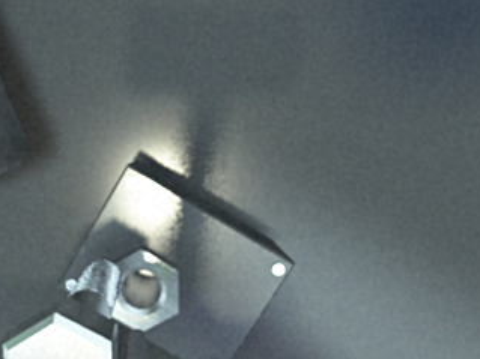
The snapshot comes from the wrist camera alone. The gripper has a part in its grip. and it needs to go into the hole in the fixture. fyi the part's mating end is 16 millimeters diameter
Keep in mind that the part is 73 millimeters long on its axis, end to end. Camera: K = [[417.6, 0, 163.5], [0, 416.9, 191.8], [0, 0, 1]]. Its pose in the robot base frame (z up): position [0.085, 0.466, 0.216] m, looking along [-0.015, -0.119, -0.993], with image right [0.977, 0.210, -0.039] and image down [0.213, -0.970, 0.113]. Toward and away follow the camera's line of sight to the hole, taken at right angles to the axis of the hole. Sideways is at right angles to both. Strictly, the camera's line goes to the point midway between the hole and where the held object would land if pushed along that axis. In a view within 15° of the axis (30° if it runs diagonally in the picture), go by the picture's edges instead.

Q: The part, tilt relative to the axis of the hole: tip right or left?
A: left

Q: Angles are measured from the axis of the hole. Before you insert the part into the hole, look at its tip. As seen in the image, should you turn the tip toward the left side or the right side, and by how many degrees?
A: The right side, 2 degrees

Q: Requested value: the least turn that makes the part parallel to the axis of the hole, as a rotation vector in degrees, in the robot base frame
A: [1, -2, 0]

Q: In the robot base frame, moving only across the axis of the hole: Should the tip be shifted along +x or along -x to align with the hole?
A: +x

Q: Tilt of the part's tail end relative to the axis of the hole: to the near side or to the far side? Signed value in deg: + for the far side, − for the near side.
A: -1

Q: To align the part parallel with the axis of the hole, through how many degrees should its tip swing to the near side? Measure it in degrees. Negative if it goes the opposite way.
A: 1

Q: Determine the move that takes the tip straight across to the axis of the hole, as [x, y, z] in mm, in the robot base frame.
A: [16.1, -2.7, 0.0]

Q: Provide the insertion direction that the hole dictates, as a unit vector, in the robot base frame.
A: [0.00, 0.00, -1.00]
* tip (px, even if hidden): (102, 278)
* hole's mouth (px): (140, 291)
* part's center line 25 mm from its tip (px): (92, 300)
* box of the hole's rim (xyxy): [120, 271, 161, 311]
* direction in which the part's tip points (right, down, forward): [0.00, -0.10, 0.99]
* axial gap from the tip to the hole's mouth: 2.1 mm
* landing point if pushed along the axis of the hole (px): (103, 276)
